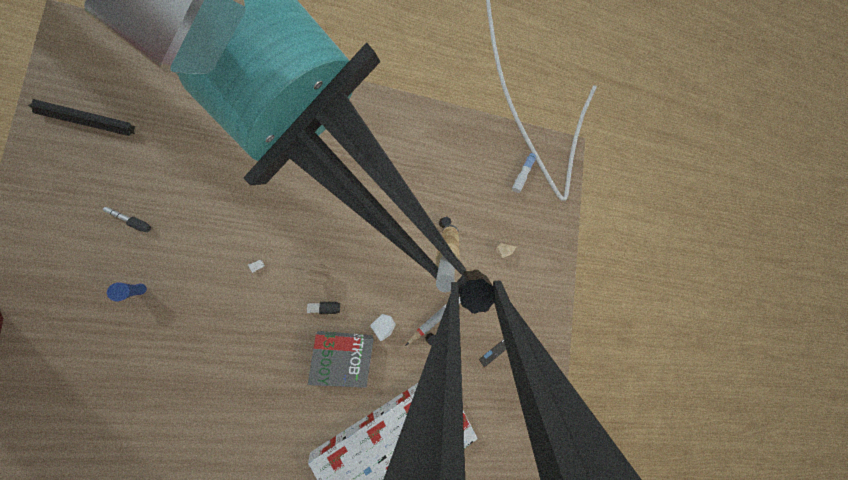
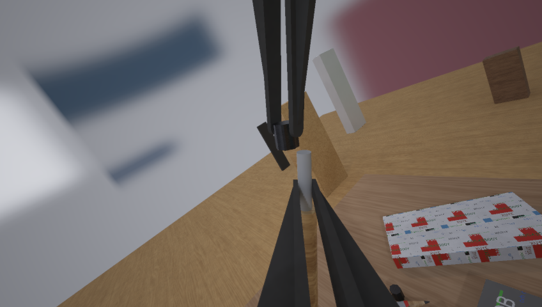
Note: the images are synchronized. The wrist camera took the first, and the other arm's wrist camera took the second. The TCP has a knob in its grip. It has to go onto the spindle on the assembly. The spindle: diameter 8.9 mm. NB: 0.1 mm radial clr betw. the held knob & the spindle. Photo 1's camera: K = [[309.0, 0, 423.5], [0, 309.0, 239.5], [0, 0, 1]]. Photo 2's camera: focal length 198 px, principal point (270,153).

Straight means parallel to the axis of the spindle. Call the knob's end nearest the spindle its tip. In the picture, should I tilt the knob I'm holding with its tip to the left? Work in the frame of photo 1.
No

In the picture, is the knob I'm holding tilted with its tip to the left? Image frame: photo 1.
Yes

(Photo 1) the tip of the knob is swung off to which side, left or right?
left

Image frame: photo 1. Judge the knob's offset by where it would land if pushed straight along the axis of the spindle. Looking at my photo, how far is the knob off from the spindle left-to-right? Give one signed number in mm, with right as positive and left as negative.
+13.1 mm

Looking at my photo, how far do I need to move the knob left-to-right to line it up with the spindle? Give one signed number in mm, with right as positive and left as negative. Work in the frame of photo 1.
-13.1 mm

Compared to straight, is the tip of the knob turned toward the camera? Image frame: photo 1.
No

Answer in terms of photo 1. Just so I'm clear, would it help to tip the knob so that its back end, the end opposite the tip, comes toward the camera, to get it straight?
No
